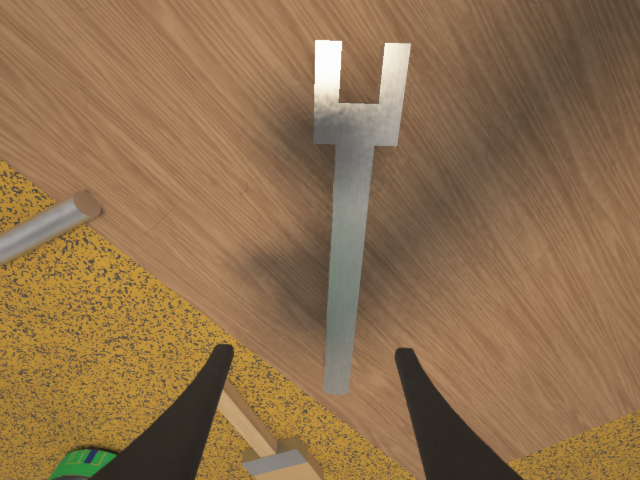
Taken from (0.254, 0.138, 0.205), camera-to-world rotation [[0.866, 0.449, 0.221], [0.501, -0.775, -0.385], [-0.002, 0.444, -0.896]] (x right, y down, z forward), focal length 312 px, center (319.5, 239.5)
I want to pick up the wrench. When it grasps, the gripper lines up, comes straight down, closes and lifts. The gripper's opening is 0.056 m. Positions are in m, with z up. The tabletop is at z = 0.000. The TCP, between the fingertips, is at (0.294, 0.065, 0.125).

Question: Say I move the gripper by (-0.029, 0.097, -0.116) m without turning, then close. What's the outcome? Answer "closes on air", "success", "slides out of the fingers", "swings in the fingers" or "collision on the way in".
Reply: swings in the fingers

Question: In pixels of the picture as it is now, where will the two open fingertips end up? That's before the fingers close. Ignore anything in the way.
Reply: (308, 52) and (411, 55)
